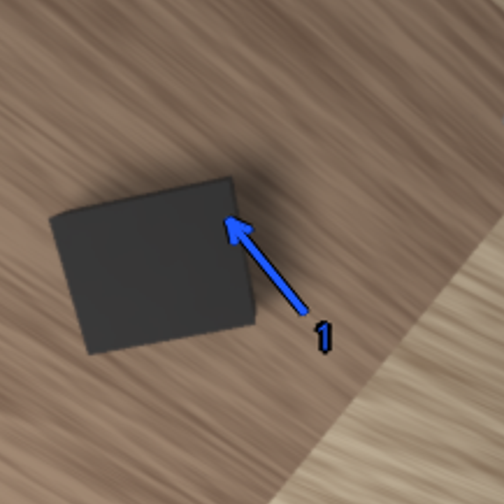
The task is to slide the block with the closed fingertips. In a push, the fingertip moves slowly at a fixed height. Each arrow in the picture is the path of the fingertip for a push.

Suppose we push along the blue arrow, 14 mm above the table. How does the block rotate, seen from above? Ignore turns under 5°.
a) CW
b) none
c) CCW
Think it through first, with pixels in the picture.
The push goes from (303, 311) to (229, 221).
In the picture, it goes mostly up.
The center of mass is at (159, 266).
The push's line passes right of the center of mass.
Pushing up, right of the center of mass, turns it counterclockwise.
Answer: c
